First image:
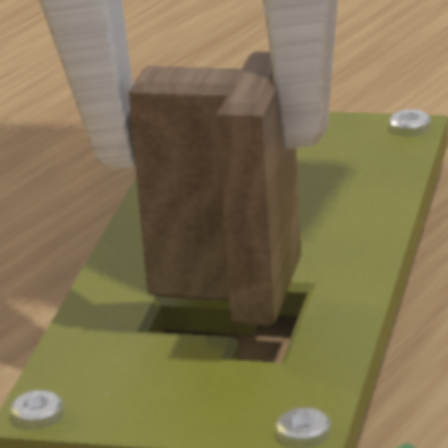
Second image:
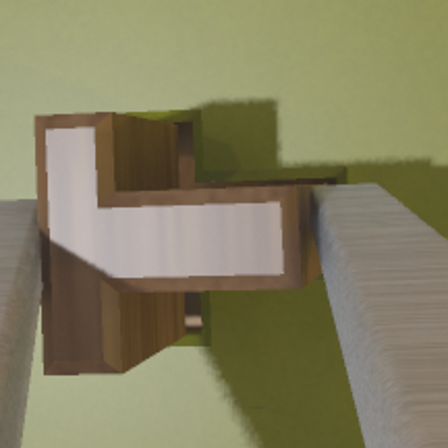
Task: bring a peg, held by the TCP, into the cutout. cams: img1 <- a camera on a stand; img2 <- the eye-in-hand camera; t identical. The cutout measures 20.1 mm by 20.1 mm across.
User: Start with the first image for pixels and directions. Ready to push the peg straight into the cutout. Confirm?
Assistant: Yes. It's lined up and straight, so push it straight in.
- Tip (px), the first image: (221, 291)
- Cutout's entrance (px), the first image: (223, 317)
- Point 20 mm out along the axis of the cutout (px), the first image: (213, 188)
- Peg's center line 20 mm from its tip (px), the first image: (211, 160)
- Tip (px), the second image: (223, 227)
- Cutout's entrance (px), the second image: (229, 226)
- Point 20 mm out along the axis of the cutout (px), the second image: (197, 233)
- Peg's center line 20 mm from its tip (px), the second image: (189, 235)
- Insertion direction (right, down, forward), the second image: [0.25, 0.07, 0.97]
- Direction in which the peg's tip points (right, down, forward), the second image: [0.25, 0.07, 0.97]
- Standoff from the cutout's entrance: 4 mm
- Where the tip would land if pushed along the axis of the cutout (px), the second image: (229, 226)
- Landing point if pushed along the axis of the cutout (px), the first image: (223, 317)
